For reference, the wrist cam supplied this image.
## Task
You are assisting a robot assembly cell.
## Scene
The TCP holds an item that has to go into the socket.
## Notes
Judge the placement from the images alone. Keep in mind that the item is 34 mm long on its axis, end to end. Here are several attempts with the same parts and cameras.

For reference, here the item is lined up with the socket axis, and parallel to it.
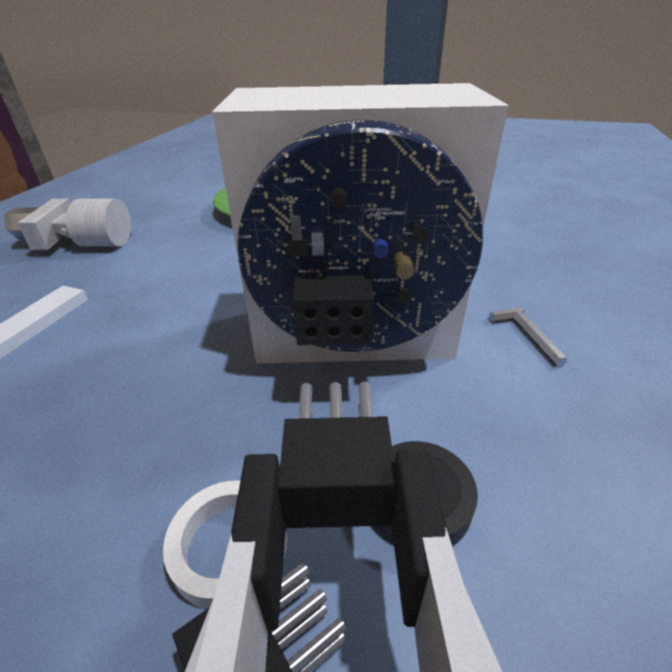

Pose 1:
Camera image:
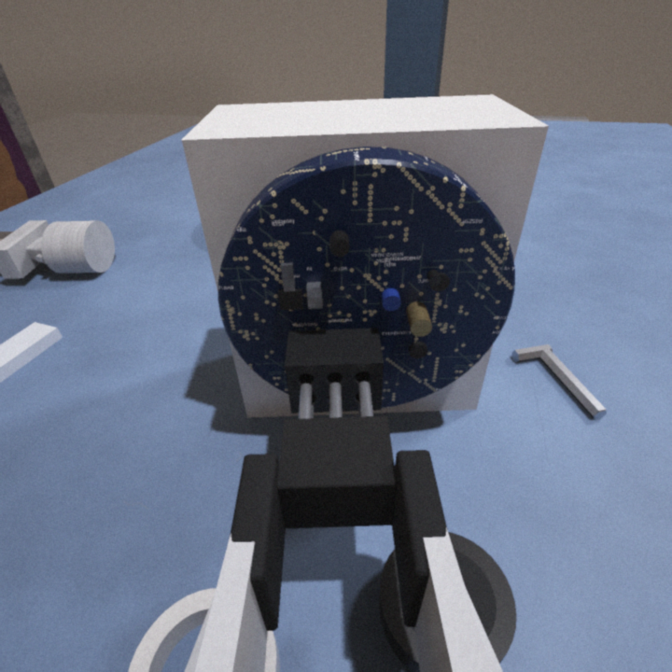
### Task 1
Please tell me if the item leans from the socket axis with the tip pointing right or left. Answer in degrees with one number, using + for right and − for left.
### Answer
0
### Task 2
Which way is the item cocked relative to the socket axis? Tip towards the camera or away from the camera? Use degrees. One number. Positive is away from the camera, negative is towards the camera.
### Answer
0
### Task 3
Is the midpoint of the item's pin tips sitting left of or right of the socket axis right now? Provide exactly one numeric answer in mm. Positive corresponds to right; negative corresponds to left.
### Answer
0.1
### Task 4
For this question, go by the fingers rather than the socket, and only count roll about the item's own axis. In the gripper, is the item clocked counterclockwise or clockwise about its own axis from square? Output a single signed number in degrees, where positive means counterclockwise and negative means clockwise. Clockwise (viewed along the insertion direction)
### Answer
1
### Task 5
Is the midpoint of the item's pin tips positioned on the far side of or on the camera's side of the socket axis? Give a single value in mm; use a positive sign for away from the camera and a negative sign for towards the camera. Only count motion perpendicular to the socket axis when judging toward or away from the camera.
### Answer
0.0
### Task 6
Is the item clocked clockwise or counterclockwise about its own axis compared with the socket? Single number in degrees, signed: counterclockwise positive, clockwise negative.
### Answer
0
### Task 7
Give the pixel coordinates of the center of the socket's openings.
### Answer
(335, 389)
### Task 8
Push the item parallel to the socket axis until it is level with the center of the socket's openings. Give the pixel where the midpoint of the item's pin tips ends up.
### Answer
(335, 389)

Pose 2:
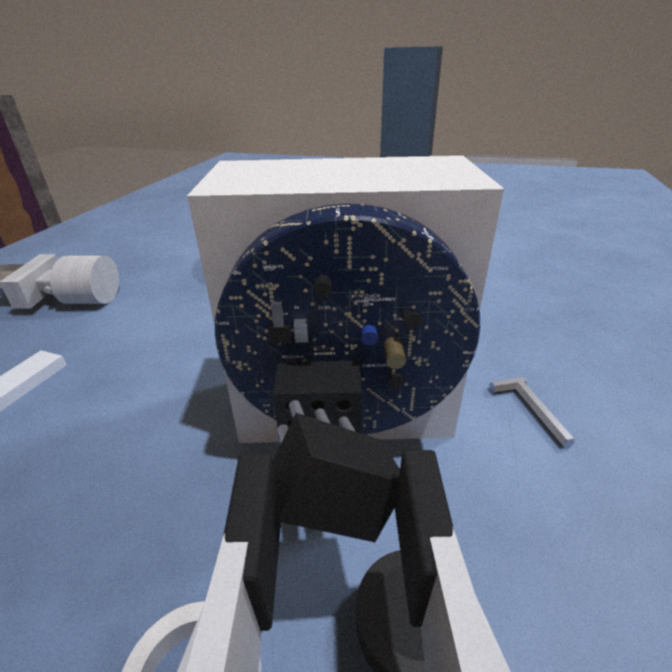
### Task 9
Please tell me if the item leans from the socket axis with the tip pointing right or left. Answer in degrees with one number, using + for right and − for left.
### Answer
-13
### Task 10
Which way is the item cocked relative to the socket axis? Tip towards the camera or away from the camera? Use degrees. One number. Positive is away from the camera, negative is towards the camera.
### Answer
16
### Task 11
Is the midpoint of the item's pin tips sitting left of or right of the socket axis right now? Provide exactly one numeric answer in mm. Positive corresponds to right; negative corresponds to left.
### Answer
-1.4
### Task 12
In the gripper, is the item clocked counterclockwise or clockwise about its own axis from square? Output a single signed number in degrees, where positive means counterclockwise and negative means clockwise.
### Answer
-28
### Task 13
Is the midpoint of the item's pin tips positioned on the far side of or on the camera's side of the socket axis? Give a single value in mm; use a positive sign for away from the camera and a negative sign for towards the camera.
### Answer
-5.6
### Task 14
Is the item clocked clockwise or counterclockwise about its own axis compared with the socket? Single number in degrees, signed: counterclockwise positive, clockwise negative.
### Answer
-30
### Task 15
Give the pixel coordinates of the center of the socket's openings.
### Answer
(318, 416)
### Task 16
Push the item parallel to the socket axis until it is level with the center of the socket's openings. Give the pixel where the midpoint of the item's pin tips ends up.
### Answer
(314, 402)

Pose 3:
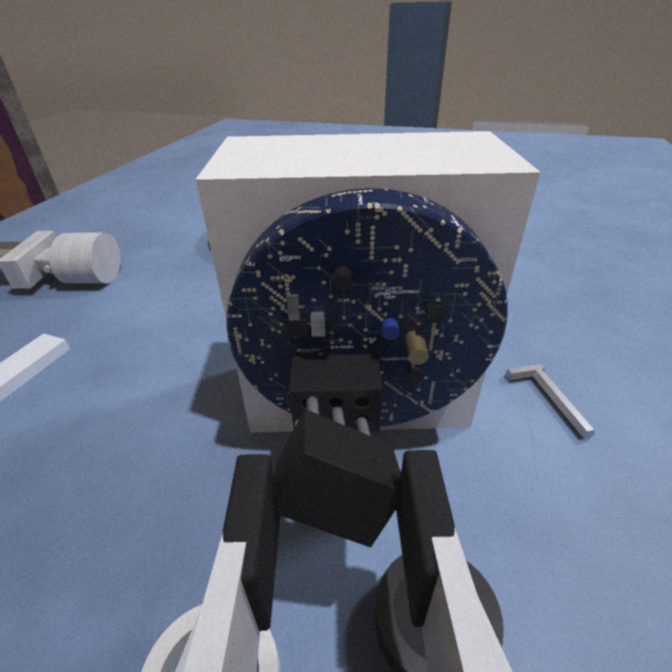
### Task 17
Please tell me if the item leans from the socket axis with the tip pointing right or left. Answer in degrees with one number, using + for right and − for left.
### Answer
-3
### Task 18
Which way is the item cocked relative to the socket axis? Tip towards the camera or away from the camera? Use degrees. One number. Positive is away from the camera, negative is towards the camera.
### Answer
19
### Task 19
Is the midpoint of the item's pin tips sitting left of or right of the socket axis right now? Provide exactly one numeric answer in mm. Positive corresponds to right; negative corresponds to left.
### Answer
-1.6
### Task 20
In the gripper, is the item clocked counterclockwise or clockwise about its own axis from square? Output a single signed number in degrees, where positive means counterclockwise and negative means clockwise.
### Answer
-28
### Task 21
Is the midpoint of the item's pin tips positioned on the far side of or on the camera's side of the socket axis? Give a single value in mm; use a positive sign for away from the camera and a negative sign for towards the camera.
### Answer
-1.4
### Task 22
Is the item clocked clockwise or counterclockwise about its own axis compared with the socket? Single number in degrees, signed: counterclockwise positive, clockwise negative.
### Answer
-29
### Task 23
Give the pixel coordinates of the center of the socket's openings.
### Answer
(336, 412)
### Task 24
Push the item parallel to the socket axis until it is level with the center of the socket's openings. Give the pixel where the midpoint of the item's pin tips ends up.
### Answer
(330, 409)

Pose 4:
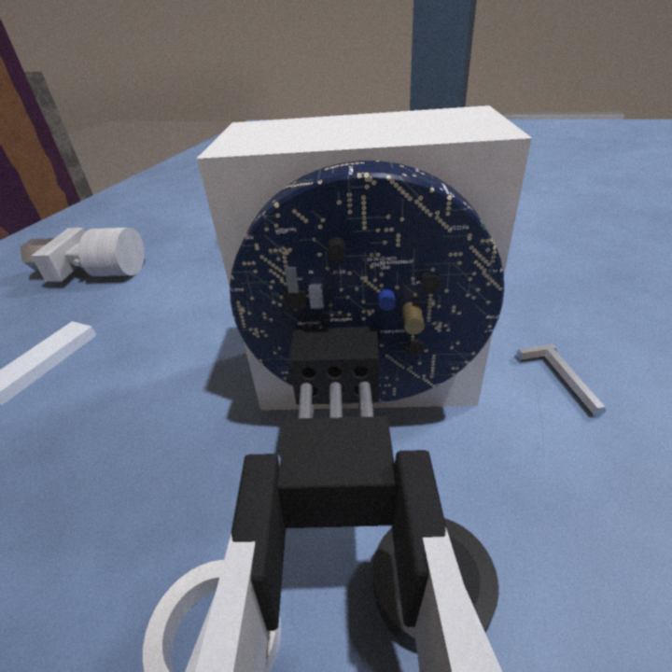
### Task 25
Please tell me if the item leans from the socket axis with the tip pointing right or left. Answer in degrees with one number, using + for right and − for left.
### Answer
-3
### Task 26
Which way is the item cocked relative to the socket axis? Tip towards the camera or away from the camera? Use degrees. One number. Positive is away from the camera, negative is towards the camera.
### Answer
0
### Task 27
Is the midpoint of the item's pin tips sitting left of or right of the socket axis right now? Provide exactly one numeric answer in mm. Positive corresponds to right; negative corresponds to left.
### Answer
0.3
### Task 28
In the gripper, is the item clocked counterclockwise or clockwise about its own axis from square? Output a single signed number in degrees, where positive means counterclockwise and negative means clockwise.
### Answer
0
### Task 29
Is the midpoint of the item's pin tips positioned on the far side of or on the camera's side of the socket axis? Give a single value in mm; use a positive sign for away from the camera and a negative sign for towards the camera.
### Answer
-6.0
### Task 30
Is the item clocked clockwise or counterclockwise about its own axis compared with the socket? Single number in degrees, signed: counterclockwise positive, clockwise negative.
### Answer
-3
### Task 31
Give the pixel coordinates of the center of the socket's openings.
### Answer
(335, 382)
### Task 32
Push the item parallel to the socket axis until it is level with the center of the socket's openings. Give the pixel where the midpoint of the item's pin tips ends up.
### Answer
(336, 368)

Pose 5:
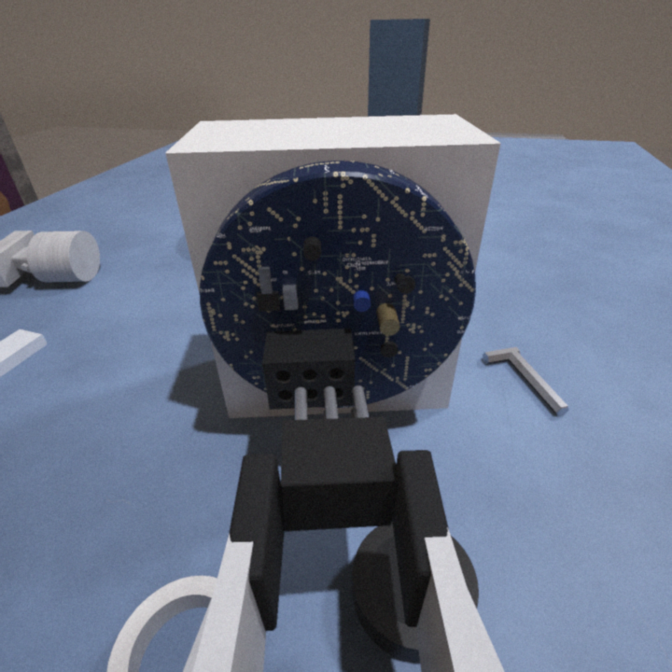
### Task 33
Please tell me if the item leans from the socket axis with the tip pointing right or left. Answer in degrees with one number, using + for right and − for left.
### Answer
-2
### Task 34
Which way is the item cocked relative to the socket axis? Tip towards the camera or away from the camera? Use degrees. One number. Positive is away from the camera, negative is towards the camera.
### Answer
2
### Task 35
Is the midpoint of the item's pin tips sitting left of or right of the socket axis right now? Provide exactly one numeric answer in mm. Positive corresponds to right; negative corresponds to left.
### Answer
5.4
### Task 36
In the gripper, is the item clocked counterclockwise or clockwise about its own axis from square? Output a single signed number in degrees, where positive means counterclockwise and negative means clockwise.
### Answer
-3
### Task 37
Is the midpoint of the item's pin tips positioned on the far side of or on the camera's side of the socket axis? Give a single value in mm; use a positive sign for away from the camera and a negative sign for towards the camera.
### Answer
-2.7
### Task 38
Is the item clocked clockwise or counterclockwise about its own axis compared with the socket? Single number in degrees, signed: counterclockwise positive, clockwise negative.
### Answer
-3
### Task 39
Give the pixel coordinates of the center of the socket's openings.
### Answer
(310, 385)
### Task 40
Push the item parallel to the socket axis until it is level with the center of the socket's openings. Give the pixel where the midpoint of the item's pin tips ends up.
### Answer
(327, 378)

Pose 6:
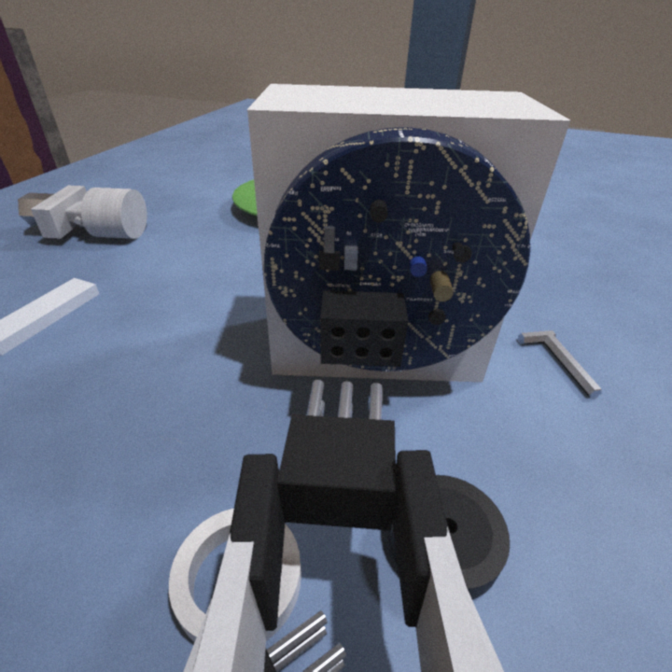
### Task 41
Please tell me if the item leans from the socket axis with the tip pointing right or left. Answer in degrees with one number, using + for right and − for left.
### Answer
4
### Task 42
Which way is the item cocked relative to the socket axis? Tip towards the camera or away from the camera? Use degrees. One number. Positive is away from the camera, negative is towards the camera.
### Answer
-1
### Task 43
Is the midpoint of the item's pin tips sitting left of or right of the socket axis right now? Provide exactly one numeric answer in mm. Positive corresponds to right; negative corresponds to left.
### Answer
-4.8
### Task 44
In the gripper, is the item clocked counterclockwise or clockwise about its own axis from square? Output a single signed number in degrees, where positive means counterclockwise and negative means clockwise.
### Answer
0
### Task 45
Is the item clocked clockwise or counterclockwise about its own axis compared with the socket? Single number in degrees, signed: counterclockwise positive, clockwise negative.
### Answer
2
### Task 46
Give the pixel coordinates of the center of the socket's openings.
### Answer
(362, 343)
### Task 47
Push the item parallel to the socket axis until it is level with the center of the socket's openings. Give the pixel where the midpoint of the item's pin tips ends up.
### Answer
(347, 343)

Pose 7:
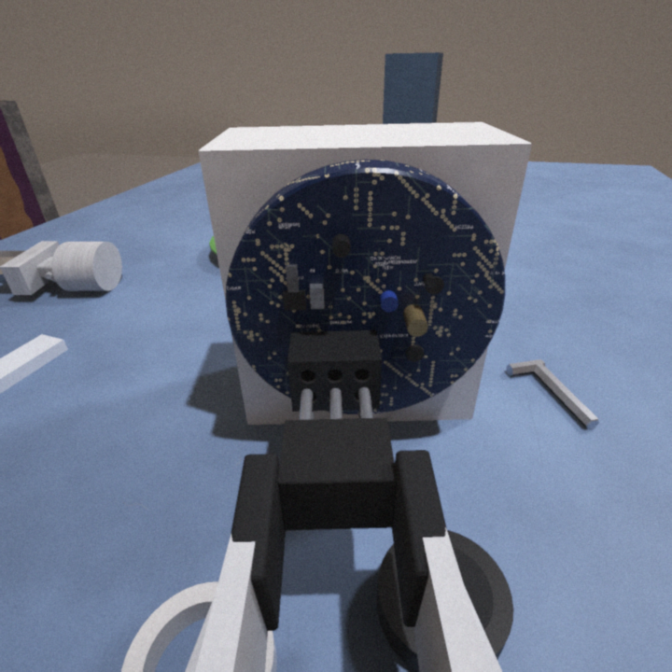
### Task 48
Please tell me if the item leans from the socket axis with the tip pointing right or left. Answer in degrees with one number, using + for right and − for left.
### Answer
0
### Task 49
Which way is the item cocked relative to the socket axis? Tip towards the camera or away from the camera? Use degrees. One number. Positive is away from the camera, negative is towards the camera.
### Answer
0
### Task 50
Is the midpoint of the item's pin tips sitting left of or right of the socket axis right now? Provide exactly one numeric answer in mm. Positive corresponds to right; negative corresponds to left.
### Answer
0.0
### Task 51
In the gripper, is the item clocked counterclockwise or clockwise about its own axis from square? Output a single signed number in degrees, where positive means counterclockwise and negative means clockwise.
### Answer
0
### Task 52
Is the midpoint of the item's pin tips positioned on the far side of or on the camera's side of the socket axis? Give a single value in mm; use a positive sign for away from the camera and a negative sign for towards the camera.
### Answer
0.3
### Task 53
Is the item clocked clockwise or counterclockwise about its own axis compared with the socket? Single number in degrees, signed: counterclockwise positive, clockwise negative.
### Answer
0
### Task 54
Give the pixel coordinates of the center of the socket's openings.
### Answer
(335, 386)
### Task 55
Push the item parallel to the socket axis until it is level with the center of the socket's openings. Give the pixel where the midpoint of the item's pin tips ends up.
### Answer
(335, 387)
